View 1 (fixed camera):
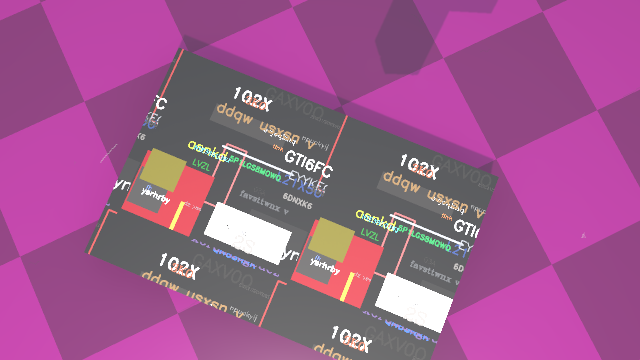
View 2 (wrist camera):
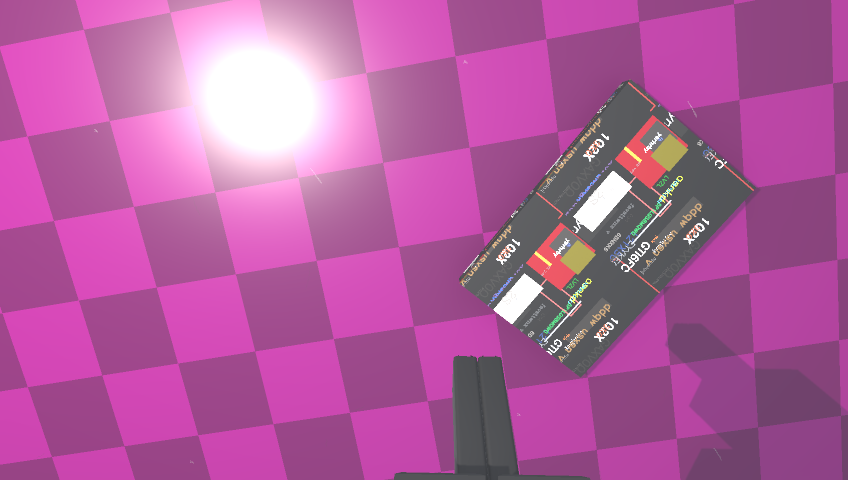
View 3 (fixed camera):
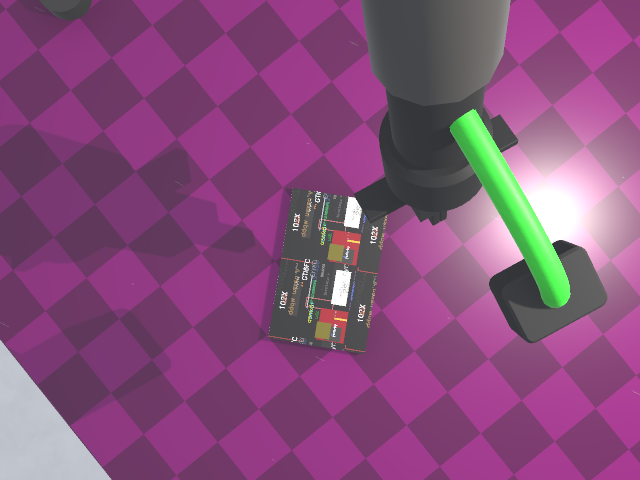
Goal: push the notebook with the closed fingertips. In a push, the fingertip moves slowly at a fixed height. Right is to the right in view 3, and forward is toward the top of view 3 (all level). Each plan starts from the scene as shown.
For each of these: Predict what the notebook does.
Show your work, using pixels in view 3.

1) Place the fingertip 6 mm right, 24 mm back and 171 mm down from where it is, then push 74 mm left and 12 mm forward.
Center of mass: [328, 270]
Path: [411, 249] to [332, 236]
Looking along the push, its line passes 32 mm right of the center of mass.
Pushing on the right turns it counterclockwise.
Answer: It slides, and turns counterclockwise by about 30° (seen from above).

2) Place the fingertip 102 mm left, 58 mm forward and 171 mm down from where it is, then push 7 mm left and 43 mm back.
Center of mass: [328, 270]
Path: [297, 163] to [289, 209]
Looking along the push, its line passes 46 mm right of the center of mass.
Pushing on the right turns it counterclockwise.
Answer: It slides, and turns counterclockwise by about 10° (seen from above).

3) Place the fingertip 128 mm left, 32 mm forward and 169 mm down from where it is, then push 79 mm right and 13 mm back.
Center of mass: [328, 270]
Path: [269, 191] to [352, 205]
Looking along the push, its line passes 64 mm left of the center of mass.
Pushing on the left turns it clockwise.
Answer: It slides, and turns clockwise by about 30° (seen from above).

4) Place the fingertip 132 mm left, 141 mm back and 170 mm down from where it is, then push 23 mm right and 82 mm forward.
Center of mass: [328, 270]
Path: [264, 374] to [288, 286]
Looking along the push, its line passes 32 mm left of the center of mass.
Pushing on the left turns it clockwise.
Answer: It slides, and turns clockwise by about 20° (seen from above).

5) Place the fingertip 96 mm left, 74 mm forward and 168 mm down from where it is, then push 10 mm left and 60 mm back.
Center of mass: [328, 270]
Path: [303, 146] to [293, 210]
Looking along the push, its line passes 42 mm right of the center of mass.
Pushing on the right turns it counterclockwise.
Answer: It slides, and turns counterclockwise by about 10° (seen from above).
